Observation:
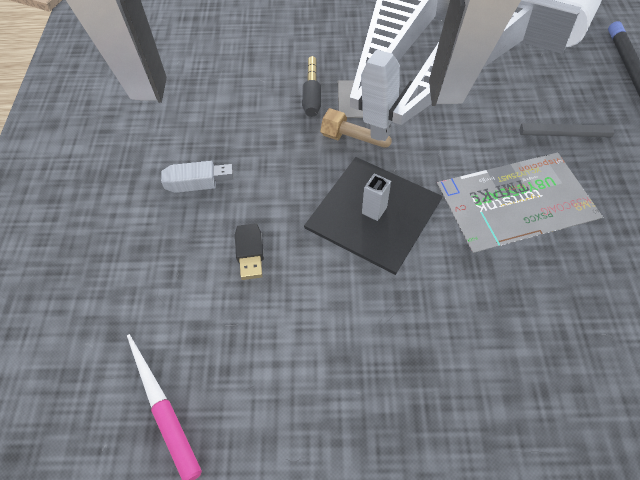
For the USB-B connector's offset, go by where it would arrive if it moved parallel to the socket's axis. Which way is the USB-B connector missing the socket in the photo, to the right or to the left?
It's missing it to the left.
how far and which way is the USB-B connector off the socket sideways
1.4 mm left
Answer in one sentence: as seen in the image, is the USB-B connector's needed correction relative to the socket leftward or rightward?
Its needed correction is rightward.
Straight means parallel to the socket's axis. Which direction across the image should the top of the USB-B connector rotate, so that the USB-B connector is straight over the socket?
Right
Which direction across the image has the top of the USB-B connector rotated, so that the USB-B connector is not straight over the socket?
Left
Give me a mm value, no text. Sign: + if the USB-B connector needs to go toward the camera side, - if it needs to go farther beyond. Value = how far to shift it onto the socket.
-5.5
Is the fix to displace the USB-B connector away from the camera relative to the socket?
Yes
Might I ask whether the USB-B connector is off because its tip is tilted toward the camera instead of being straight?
Yes
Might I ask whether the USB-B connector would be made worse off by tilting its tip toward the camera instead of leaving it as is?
Yes
